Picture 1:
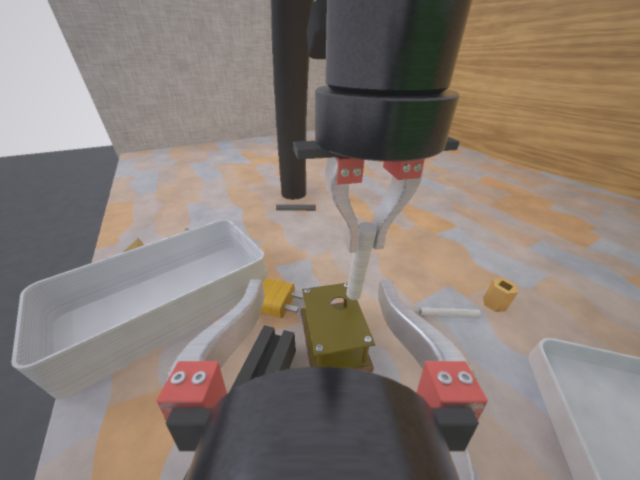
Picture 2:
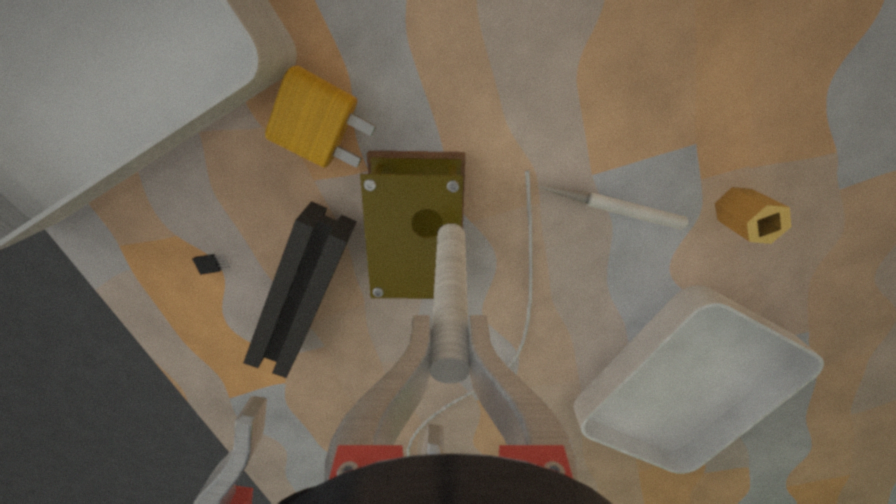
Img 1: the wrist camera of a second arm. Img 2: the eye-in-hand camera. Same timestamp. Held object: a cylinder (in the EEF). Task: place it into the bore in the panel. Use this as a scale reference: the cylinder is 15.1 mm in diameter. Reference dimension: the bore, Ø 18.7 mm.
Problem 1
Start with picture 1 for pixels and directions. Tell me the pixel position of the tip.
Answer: x=353, y=293
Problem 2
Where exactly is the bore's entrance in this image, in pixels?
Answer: x=339, y=303
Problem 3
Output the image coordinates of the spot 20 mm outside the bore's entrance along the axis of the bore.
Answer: x=340, y=290
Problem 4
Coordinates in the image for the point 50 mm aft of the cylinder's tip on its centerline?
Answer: x=360, y=262
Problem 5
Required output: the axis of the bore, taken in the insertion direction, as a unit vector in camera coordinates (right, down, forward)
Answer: [-0.01, 0.81, 0.58]
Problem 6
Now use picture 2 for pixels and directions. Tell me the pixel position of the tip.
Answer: x=451, y=235
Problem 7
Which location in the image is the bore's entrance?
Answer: x=427, y=223
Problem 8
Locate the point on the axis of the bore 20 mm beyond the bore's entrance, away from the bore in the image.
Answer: x=425, y=238
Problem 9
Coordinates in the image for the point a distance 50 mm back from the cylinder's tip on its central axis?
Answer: x=450, y=295
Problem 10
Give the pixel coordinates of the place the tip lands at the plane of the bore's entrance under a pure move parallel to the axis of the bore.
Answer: x=451, y=225
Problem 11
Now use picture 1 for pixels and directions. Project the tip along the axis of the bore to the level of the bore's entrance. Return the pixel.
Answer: x=352, y=302
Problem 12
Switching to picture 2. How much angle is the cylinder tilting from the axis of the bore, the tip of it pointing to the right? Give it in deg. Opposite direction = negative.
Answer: 0
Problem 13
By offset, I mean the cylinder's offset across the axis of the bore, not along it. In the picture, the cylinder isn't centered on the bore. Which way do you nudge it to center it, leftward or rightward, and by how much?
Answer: Leftward, 14.0 mm
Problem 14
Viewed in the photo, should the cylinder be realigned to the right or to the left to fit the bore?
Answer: Left
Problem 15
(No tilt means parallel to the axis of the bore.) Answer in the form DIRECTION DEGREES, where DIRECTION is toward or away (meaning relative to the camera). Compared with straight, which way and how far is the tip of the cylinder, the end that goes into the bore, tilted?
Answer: toward 8
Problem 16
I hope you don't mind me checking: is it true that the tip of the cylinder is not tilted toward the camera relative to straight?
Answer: No
